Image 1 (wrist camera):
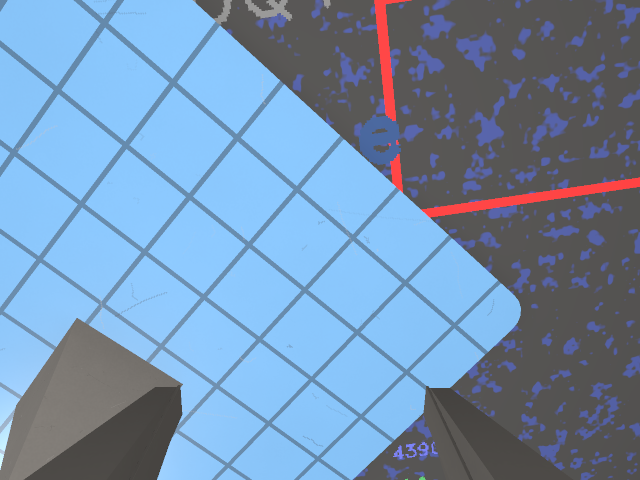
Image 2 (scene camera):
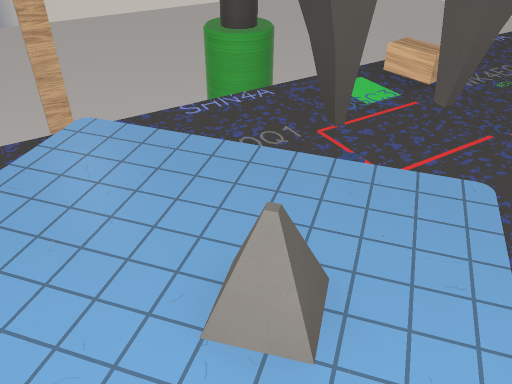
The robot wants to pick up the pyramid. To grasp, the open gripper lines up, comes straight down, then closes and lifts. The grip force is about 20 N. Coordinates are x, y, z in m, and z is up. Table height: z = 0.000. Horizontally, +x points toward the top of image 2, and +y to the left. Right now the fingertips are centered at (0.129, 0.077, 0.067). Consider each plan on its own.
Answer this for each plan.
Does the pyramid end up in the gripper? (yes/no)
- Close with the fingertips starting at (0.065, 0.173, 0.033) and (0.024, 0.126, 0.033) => no
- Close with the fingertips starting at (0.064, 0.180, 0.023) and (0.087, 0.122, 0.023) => no
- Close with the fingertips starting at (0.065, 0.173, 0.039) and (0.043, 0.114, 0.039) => yes
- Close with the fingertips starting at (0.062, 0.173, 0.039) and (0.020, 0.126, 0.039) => no
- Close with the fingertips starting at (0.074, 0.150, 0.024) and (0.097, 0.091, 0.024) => no
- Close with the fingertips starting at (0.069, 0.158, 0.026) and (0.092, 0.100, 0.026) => no
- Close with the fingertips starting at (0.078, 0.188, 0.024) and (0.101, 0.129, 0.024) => no
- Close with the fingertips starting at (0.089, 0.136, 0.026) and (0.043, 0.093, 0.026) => no
